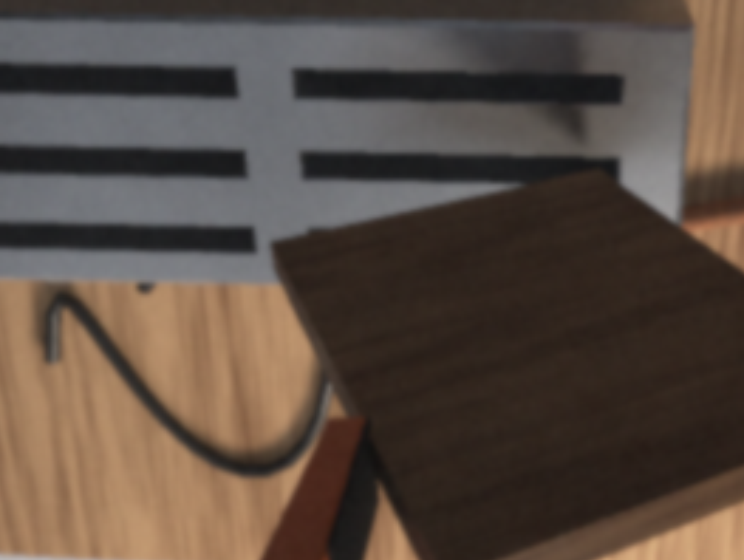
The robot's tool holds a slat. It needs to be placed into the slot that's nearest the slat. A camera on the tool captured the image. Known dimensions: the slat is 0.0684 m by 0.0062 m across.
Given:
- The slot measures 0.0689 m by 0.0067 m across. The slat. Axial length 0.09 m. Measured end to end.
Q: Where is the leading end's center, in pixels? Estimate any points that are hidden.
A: (446,216)
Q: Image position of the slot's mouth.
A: (459,168)
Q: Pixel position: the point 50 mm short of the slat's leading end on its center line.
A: (561,339)
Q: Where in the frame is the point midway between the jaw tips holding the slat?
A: (598,458)
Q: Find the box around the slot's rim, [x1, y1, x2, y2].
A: [299, 151, 620, 186]
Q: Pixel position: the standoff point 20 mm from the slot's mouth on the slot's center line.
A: (449,208)
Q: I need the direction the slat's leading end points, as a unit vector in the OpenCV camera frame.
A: [-0.45, -0.34, 0.83]
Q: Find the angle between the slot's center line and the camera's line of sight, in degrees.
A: 24°
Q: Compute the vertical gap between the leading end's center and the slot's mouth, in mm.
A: 20.3 mm
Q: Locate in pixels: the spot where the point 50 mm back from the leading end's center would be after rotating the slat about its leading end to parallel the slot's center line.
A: (407,361)
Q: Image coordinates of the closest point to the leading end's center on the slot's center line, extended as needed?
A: (448,209)
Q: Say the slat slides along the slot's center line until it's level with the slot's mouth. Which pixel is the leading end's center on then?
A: (457,175)
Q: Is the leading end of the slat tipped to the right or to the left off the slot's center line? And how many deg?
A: Left, 26°
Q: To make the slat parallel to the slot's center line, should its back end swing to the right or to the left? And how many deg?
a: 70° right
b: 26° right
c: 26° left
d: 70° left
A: c
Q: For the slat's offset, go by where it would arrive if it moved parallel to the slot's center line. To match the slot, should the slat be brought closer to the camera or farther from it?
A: Closer
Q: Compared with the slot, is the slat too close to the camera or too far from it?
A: Too far
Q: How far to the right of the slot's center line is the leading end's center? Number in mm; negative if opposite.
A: -0.1
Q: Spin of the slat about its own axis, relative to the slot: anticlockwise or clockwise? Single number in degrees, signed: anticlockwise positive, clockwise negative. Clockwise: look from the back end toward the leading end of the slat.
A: +2
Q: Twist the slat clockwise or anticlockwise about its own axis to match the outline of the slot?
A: Clockwise
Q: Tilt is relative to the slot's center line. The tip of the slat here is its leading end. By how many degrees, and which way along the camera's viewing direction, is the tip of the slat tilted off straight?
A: 9° away from the camera
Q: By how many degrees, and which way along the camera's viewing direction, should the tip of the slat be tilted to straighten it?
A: 9° toward the camera
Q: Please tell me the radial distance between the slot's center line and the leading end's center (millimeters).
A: 1.6 mm
